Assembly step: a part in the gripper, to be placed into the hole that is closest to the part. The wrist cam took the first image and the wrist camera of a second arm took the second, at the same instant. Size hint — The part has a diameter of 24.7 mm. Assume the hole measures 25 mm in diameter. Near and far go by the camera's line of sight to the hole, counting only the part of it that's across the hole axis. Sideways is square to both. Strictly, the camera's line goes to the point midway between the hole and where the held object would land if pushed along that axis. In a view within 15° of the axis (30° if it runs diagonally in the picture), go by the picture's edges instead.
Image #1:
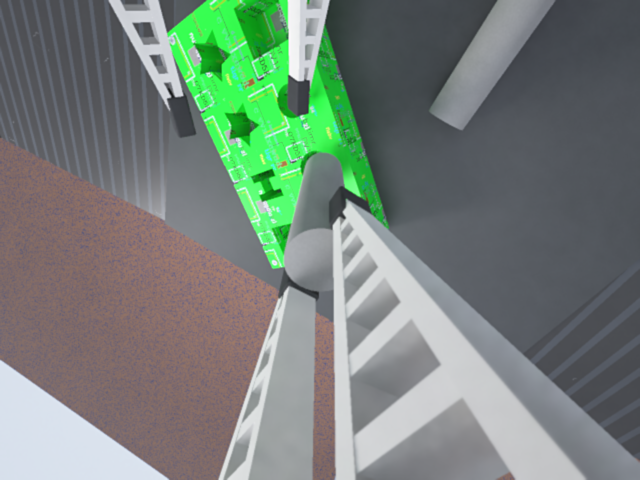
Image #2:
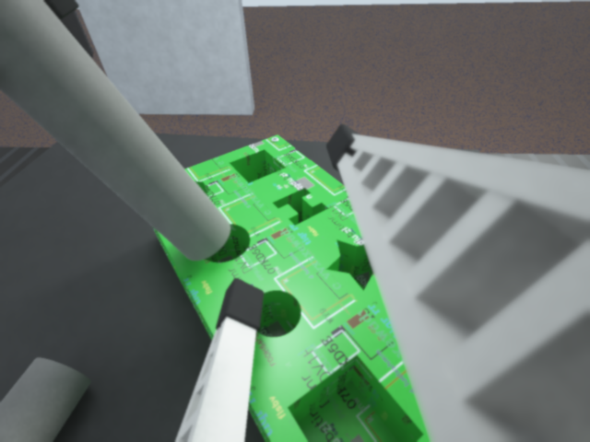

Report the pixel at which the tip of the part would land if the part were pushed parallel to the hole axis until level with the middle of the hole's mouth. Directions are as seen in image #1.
(326, 169)

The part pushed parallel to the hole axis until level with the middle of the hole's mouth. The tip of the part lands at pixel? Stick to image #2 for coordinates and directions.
(209, 245)

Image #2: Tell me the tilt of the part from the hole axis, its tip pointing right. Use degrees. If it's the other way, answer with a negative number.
21

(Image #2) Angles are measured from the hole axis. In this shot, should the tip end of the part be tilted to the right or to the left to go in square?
It should be tilted to the left.

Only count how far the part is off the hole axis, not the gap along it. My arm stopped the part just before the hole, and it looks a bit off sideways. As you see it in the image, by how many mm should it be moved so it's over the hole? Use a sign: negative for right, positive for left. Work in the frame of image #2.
-7.1 mm

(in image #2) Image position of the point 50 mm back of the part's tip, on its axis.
(127, 155)

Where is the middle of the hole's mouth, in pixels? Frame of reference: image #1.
(316, 169)

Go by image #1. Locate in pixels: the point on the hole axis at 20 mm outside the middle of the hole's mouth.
(304, 176)

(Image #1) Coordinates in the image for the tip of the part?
(323, 171)

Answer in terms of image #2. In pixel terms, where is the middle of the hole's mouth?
(224, 242)

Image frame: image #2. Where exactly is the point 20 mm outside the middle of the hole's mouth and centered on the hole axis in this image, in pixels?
(216, 211)

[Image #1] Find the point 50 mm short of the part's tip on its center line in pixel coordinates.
(322, 198)

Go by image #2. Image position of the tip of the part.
(206, 237)

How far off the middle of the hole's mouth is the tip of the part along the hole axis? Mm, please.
5.3 mm
